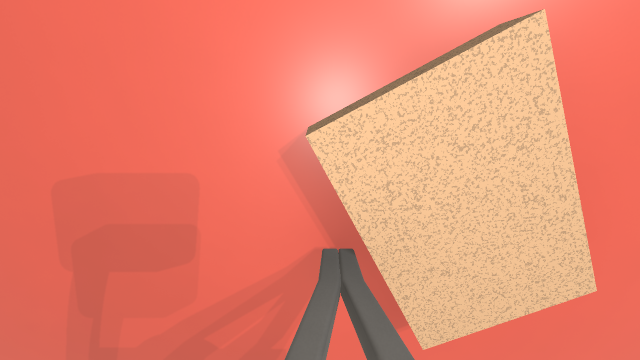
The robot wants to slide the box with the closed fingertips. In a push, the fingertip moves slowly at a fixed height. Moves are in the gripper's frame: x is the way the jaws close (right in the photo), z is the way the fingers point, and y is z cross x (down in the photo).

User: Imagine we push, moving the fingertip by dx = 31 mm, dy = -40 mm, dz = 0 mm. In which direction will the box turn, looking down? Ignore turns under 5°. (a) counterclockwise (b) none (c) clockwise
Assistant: c

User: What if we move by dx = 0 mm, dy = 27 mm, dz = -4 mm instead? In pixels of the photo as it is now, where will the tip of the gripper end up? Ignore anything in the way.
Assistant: (336, 301)

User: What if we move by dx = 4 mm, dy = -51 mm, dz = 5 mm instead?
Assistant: (348, 164)
